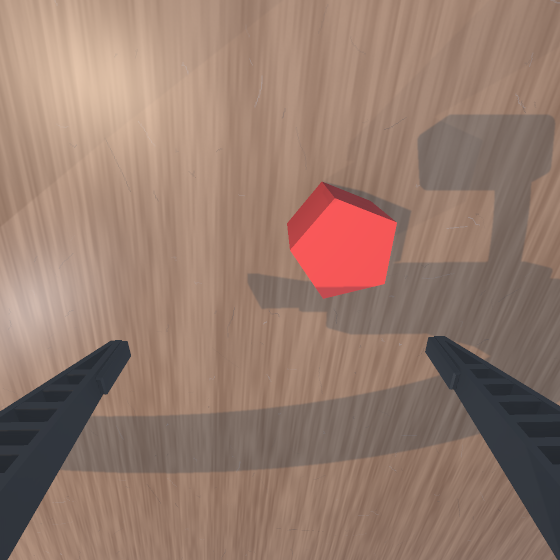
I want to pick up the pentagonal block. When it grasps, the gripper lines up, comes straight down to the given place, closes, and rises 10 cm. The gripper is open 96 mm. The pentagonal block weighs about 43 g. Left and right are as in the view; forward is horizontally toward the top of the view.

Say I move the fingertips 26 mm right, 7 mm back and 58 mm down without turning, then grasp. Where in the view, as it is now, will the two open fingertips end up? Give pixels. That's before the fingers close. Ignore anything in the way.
(232, 286) and (427, 283)

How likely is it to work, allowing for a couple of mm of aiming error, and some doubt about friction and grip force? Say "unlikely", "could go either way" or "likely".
unlikely

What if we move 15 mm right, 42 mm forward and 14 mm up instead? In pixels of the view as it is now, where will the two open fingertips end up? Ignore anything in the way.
(139, 237) and (546, 232)

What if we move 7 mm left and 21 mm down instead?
(132, 314) and (384, 311)

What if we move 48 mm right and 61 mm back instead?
(277, 471) and (515, 467)

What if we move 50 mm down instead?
(173, 281) and (381, 278)

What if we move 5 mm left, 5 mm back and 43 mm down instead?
(159, 298) and (374, 295)

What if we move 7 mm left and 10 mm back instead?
(114, 372) and (400, 368)

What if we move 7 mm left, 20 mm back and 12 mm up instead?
(106, 422) and (408, 418)

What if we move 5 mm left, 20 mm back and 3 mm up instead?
(122, 400) and (404, 396)
